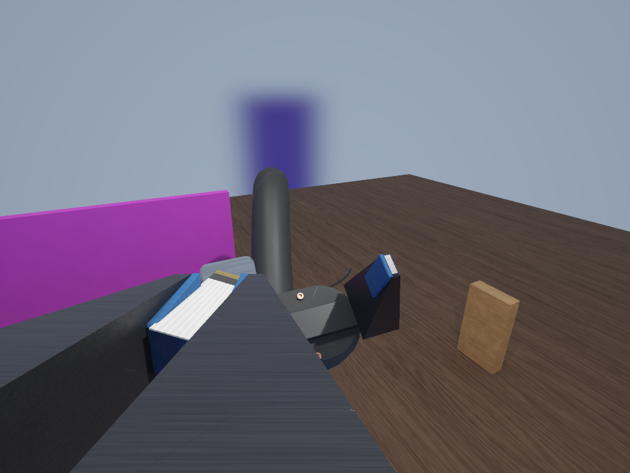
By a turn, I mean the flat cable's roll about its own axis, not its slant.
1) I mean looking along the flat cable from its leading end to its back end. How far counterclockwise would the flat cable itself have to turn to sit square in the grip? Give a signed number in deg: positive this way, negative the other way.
-17
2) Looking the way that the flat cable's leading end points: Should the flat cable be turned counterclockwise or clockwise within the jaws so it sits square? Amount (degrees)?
counterclockwise, 17°
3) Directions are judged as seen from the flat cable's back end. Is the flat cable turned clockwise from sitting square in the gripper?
yes
